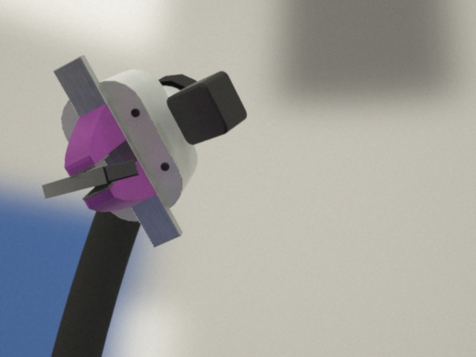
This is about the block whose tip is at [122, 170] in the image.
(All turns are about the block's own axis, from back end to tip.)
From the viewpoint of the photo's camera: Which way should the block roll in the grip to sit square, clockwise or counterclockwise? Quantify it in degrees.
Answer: counterclockwise, 16 degrees

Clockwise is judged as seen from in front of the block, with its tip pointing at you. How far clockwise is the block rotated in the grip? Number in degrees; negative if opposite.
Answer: 16

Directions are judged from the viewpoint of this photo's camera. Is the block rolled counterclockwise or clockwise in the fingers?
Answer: clockwise
